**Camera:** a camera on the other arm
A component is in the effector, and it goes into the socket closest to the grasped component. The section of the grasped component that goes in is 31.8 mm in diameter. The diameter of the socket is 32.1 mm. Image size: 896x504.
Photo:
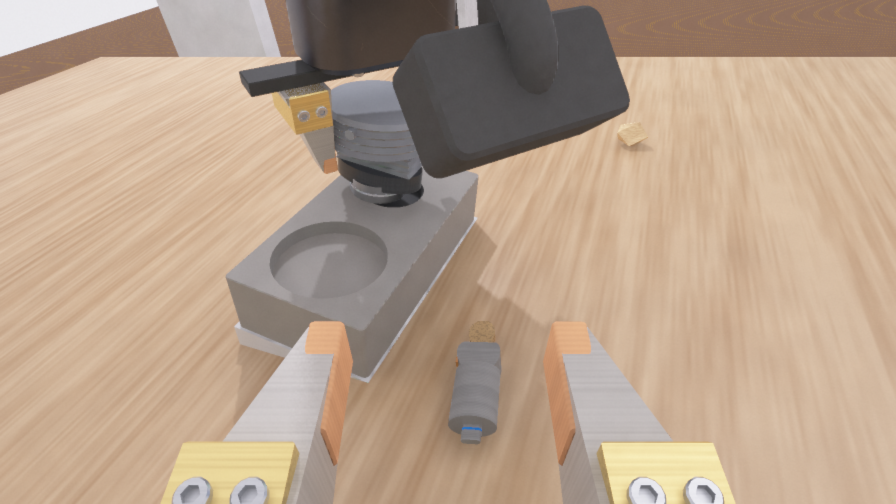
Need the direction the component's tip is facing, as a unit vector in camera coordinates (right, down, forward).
[-0.11, 0.77, 0.63]
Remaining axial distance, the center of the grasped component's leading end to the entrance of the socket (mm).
1.0 mm
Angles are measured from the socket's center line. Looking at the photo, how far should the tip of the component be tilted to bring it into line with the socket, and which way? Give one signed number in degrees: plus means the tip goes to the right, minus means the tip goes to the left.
2.9°
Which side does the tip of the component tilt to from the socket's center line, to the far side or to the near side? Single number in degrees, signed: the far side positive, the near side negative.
-1.2
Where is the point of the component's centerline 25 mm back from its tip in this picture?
(379, 148)
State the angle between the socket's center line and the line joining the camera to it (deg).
56.0 degrees
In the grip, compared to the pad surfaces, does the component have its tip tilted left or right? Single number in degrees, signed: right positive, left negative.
-5.4
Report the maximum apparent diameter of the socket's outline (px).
57 px
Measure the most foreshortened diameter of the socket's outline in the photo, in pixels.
32 px
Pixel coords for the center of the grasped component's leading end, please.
(378, 188)
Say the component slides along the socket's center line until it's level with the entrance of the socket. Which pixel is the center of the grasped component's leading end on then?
(378, 189)
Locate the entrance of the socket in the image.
(393, 189)
